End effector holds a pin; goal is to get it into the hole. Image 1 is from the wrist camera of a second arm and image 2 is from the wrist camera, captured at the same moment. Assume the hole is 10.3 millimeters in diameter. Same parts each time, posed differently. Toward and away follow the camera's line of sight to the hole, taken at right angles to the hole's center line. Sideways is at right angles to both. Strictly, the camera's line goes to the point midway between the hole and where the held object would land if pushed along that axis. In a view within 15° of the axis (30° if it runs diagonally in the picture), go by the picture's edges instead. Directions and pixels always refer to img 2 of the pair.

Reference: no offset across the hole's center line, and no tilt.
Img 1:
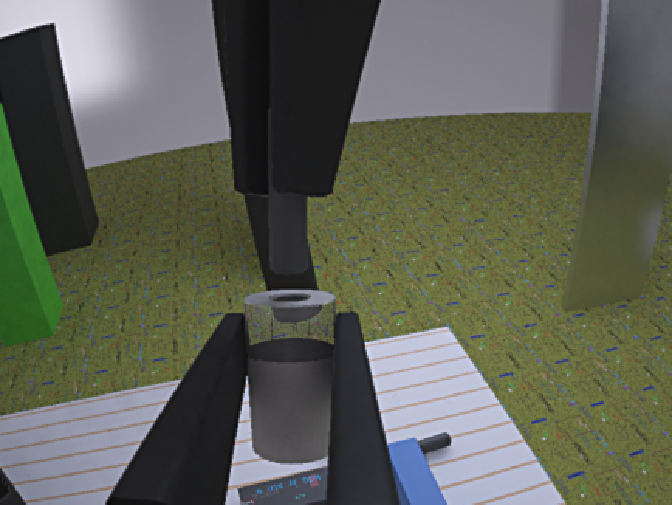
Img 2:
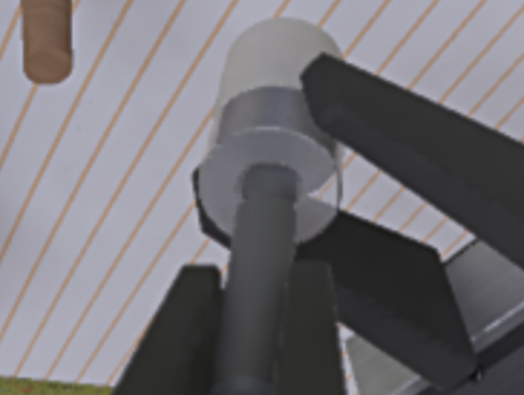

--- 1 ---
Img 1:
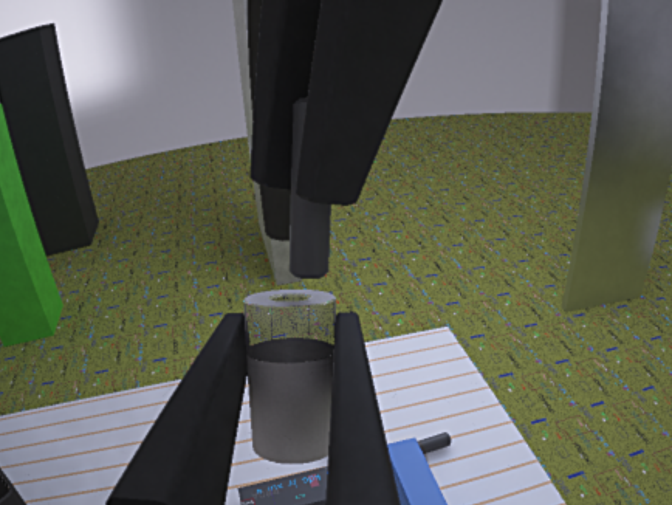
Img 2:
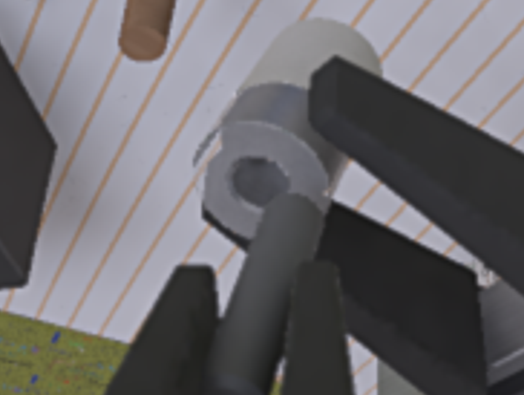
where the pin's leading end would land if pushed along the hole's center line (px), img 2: (305, 192)

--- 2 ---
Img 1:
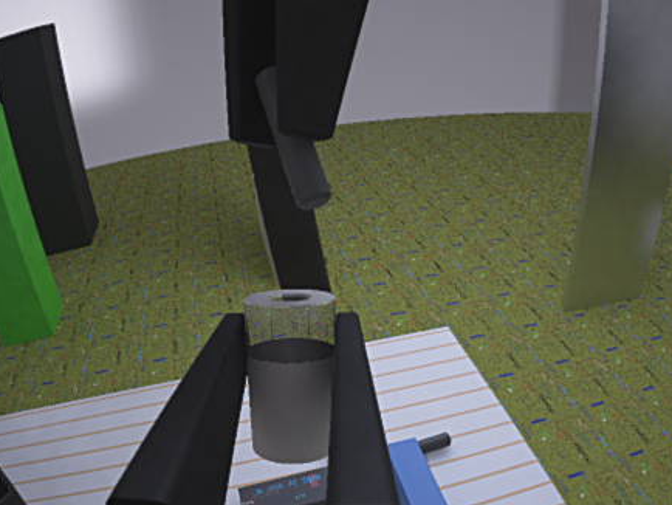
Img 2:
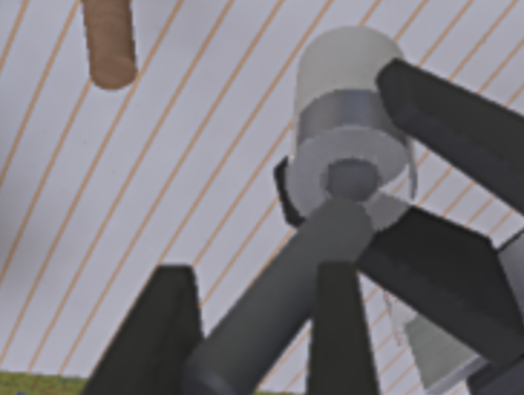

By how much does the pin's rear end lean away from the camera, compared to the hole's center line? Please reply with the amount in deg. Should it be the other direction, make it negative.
1.8
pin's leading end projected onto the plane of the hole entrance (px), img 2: (350, 138)
